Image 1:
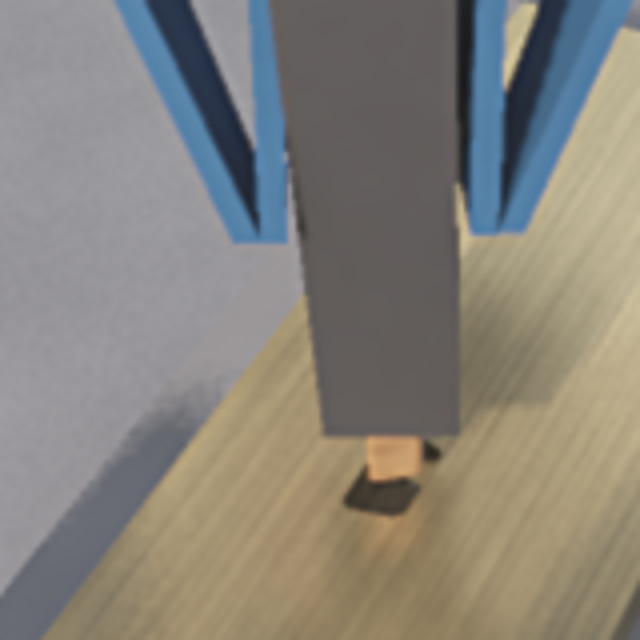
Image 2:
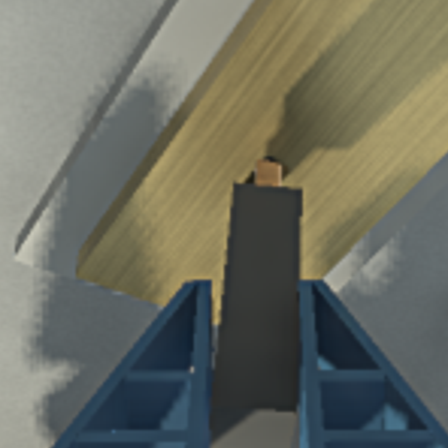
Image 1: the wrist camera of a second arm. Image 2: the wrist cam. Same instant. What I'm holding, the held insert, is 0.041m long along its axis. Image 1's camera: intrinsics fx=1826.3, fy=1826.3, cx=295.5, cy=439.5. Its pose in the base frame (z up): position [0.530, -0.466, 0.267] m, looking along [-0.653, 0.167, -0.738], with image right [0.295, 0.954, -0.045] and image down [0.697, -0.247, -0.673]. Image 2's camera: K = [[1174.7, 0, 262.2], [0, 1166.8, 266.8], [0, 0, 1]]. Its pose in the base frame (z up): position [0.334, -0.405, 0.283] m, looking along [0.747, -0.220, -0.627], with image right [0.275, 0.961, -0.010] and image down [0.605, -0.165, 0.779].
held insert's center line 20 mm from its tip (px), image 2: (259, 292)
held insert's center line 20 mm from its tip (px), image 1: (383, 228)
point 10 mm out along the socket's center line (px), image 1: (393, 375)
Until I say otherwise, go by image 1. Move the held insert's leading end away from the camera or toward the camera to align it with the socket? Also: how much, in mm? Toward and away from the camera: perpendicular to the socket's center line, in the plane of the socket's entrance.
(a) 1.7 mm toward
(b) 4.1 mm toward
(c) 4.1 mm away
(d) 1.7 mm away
a
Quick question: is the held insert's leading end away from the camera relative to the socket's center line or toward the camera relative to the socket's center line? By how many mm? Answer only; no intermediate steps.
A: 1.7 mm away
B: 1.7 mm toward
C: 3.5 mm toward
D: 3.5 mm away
A
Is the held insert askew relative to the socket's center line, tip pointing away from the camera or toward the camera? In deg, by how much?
0 degrees
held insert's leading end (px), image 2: (267, 178)
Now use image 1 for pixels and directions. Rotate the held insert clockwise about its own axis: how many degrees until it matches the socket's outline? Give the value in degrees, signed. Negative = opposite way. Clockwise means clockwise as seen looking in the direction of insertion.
+25
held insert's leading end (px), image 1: (397, 441)
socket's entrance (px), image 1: (394, 473)
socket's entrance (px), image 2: (265, 178)
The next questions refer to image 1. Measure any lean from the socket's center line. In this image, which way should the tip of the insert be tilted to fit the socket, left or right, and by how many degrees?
Left, 2 degrees
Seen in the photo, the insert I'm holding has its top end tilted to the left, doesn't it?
Yes
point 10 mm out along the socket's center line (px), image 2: (264, 232)
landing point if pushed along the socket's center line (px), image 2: (267, 170)
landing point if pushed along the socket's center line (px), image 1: (397, 456)
